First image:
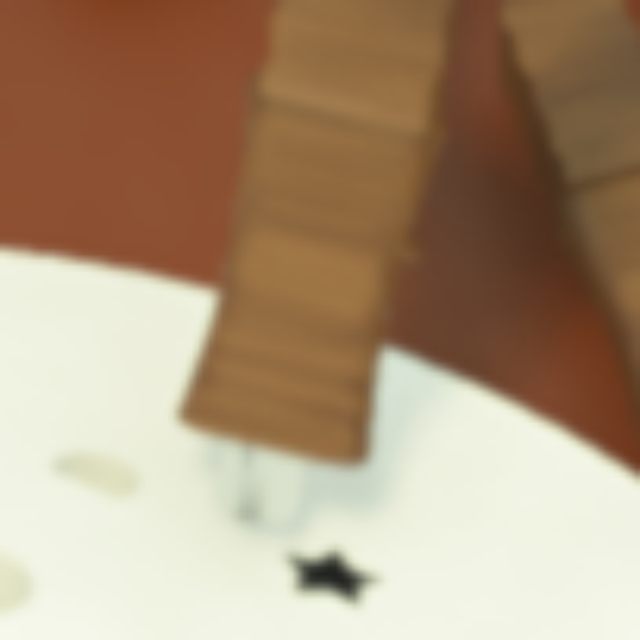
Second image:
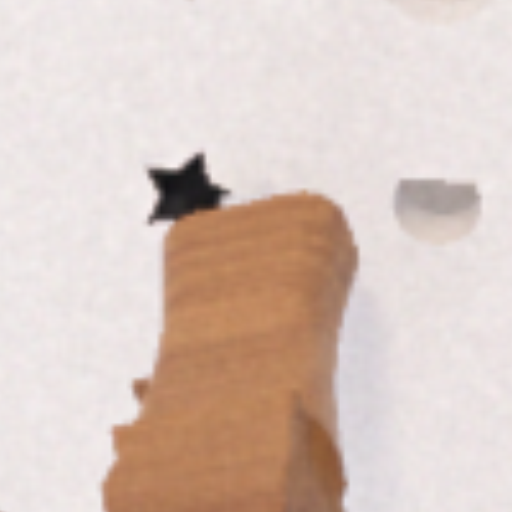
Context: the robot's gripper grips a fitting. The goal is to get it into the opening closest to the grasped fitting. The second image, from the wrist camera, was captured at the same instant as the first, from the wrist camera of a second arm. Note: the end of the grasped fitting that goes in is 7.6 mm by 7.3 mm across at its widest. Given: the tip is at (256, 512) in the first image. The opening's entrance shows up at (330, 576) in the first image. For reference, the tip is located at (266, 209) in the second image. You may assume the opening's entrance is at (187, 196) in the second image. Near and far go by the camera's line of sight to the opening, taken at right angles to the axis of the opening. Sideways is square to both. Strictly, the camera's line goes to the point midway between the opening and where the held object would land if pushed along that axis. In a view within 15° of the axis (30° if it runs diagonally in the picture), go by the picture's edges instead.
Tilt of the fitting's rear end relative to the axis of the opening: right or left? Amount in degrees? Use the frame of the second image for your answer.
Right, 9 degrees
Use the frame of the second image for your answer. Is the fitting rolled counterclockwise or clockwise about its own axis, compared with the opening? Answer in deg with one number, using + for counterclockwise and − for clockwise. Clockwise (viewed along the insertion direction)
15
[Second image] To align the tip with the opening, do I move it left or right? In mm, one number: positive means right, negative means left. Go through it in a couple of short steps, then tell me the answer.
Tip at (266, 209), opening at (187, 196)
Gap along the axis ≈ 3.0 mm
Pushed straight in, it lands at (271, 196)
Its miss has a component of 76.4 px right
Scale that way ≈ 10.93 px/mm
Offset = 76.4 / 10.93 = 7.0 mm
Final answer: -7.0
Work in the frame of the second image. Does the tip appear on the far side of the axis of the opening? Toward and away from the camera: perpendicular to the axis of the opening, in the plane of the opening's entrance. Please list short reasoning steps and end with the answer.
The second image: tip at (266, 209), opening at (187, 196)
The first image: tip at (256, 512), opening at (330, 576)
Let g be the gap along the axis, d the offset away from the second image's camera, and s the offset to the right in the second image
s ≈ 7.0 mm
In the second image it looks -2.2 mm out along the axis: 0.42 g + 0.9 d - 0.04 s = -2.2
In the first image it looks 3.7 mm out along the axis: 0.87 g + 0.37 d + 0.33 s = 3.7
Solving: g = 3.1 mm, d = -3.6 mm
Final answer: No
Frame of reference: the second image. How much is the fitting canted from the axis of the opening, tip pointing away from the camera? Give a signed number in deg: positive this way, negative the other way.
-8
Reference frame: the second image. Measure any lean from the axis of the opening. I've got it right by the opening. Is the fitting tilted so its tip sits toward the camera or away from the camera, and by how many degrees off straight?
Tip toward the camera, 8°
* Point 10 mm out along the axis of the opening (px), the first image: (357, 475)
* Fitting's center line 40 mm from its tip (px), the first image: (359, 59)
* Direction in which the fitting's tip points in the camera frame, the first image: [-0.23, 0.95, 0.21]
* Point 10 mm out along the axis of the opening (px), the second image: (164, 239)
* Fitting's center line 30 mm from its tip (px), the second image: (238, 422)
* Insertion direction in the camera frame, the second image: [0.07, -0.47, 0.88]
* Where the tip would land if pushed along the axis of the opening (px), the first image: (248, 542)
